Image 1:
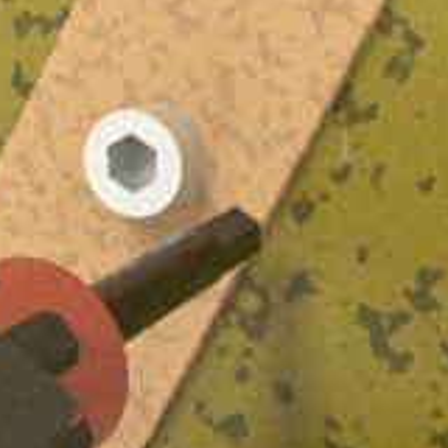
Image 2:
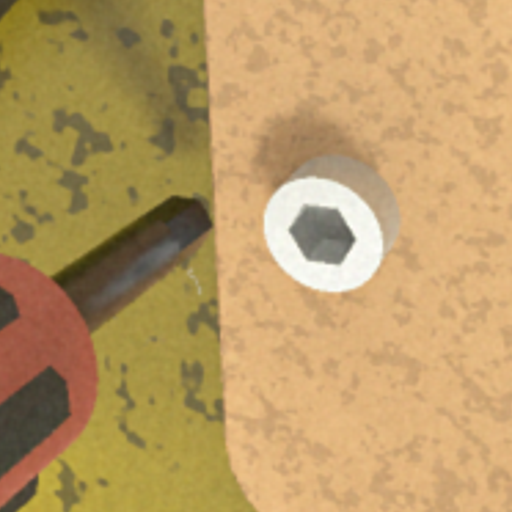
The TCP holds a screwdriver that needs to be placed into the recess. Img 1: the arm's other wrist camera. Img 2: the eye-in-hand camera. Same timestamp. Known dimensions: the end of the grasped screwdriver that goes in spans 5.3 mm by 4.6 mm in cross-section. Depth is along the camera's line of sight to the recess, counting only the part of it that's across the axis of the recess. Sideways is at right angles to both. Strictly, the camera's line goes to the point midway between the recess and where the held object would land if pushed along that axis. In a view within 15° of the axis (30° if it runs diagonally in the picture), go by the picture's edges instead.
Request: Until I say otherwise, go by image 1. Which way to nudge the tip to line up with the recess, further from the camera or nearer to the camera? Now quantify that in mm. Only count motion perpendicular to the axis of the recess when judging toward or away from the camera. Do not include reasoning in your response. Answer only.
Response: Further, 7.7 mm
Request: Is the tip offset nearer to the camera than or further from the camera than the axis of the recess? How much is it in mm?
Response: Nearer, 7.7 mm
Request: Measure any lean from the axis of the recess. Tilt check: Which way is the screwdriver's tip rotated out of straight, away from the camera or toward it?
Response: The tip is rotated 3° toward the camera.
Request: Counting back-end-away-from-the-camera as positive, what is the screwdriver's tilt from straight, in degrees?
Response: 3 degrees
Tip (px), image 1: [238, 232]
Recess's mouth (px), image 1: [131, 163]
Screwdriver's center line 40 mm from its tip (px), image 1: [45, 352]
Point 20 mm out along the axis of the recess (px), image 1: [43, 192]
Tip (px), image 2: [187, 220]
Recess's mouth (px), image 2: [322, 234]
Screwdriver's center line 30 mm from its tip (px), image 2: [62, 311]
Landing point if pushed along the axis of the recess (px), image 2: [188, 219]
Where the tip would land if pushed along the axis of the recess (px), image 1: [239, 232]
